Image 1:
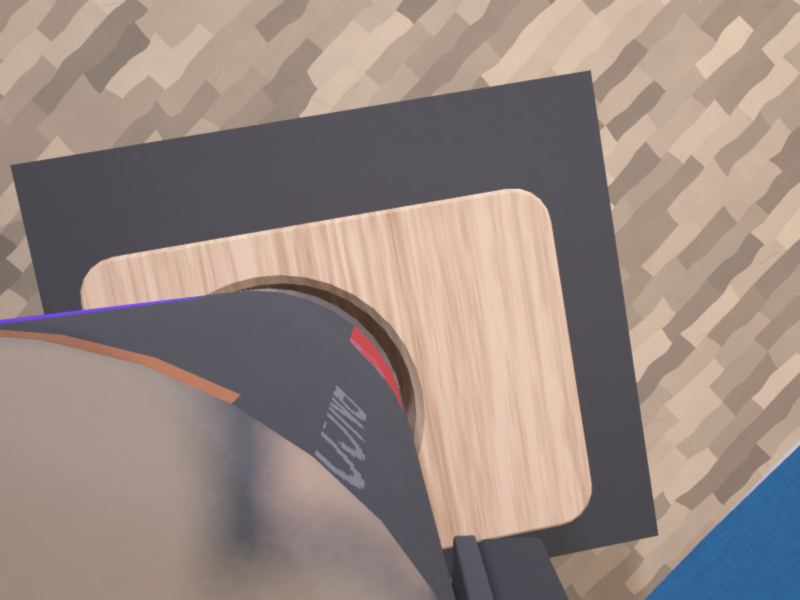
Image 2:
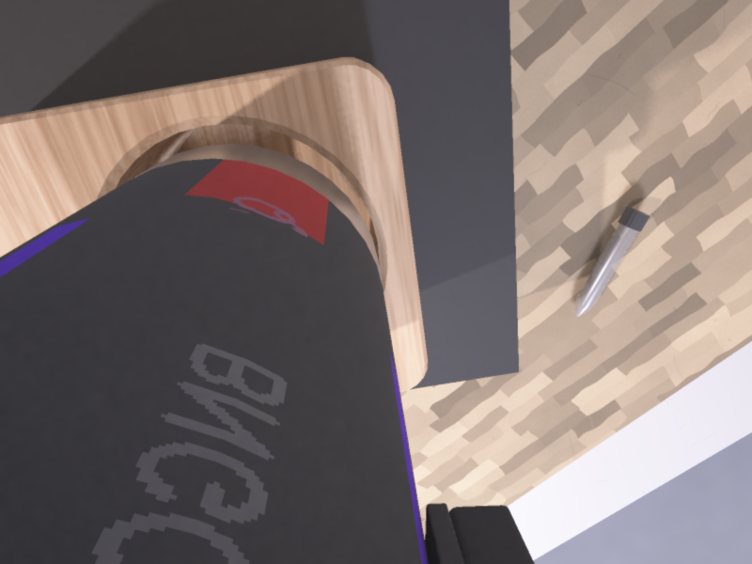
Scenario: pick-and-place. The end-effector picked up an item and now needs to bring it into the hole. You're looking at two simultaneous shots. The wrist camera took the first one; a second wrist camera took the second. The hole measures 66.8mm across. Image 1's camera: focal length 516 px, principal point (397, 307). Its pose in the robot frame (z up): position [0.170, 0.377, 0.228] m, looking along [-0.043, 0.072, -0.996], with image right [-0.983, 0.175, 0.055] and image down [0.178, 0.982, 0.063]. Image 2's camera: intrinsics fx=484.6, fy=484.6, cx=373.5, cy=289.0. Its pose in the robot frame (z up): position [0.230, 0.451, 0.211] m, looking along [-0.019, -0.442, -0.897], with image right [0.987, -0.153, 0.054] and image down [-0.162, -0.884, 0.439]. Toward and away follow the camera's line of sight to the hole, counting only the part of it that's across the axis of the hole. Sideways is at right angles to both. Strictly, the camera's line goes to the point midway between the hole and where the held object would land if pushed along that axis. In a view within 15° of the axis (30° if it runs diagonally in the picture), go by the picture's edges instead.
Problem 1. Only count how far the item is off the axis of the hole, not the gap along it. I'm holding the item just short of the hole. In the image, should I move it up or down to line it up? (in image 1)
down

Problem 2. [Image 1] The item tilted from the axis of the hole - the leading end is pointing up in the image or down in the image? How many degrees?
0 deg

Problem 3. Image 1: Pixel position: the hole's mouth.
(282, 418)

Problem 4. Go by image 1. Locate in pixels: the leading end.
(272, 419)

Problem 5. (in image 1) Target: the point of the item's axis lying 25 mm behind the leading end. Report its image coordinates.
(248, 455)

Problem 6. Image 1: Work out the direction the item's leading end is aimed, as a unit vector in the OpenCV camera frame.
[-0.05, -0.06, 1.00]

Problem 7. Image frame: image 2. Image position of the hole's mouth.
(243, 268)

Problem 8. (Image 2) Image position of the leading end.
(247, 277)

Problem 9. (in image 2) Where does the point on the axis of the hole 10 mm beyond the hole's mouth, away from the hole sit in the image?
(235, 285)

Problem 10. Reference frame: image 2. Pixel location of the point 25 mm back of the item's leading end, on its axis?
(224, 332)

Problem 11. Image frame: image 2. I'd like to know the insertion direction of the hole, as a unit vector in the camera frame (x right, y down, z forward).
[-0.05, -0.44, 0.90]

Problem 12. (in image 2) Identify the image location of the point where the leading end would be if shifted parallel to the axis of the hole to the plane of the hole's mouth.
(250, 271)

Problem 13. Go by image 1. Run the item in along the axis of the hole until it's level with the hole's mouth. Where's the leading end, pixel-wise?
(275, 415)

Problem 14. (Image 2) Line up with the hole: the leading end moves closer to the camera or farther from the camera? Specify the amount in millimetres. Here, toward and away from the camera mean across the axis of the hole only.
0.1 mm closer
